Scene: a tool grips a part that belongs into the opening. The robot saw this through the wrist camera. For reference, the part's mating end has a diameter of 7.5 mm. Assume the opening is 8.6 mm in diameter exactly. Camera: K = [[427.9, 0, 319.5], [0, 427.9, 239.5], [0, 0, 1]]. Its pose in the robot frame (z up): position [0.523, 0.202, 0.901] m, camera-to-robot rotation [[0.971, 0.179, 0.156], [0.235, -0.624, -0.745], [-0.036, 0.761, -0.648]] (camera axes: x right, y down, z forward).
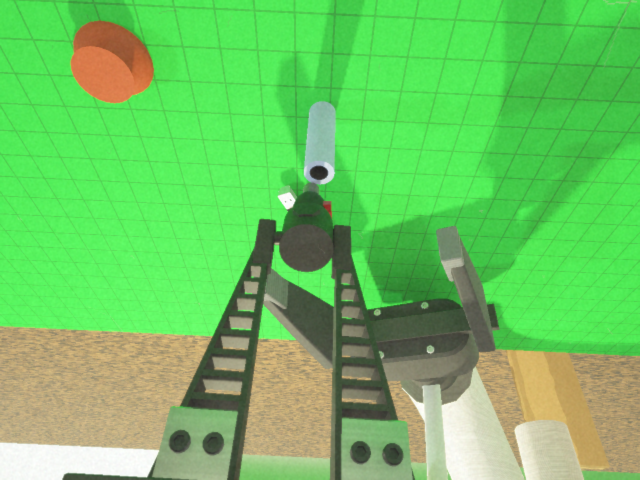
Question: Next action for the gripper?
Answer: Tilt the part's back end 22 degrees away from the camera, pivoting on its tip. Move the part 3.0 mm right and 9.2 mm towards the camera. Then guide it straight in.
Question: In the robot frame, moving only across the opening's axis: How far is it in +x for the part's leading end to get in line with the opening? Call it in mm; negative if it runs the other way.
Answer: 1.3
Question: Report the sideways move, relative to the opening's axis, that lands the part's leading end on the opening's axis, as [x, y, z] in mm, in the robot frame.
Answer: [1.3, 9.5, 0.0]
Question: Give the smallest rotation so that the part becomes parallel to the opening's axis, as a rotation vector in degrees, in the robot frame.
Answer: [21, 4, 0]
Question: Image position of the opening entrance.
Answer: (319, 172)
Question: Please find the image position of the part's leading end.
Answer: (311, 189)
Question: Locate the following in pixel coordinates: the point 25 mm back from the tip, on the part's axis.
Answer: (309, 211)
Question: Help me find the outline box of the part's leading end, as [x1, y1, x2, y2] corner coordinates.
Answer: [303, 182, 319, 197]
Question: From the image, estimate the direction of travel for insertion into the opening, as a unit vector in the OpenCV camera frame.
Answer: [0.04, -0.76, 0.65]
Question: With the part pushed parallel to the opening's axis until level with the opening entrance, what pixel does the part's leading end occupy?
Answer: (311, 187)
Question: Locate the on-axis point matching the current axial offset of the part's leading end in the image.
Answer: (318, 175)
